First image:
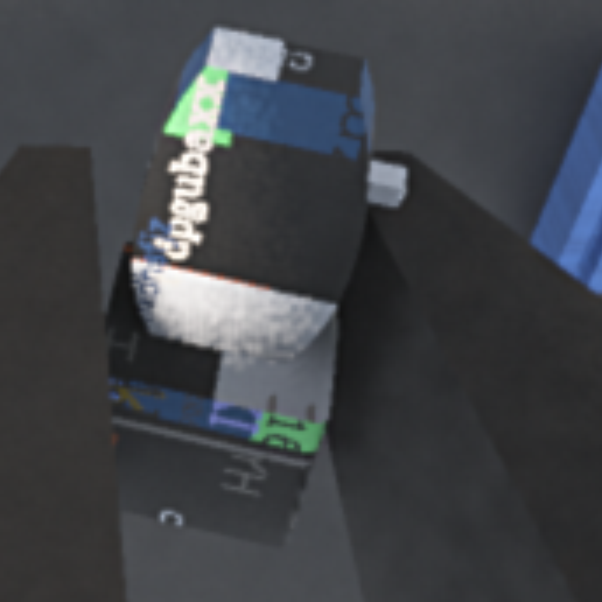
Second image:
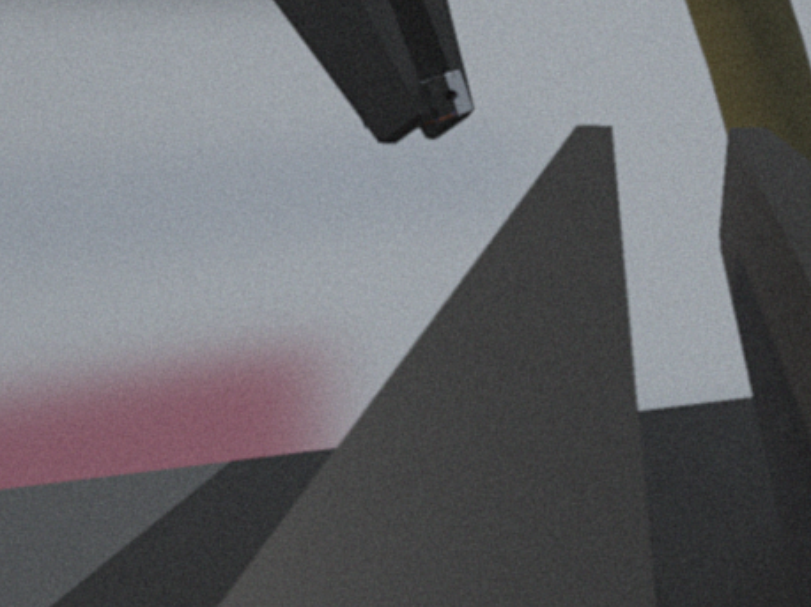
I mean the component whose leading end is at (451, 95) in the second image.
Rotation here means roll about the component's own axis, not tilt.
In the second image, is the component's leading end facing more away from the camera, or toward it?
toward
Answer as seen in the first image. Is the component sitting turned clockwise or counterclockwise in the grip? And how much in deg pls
clockwise, 11°
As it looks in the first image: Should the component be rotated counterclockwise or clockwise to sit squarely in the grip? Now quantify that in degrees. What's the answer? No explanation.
counterclockwise, 11°
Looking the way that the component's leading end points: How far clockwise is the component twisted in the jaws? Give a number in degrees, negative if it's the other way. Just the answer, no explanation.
11
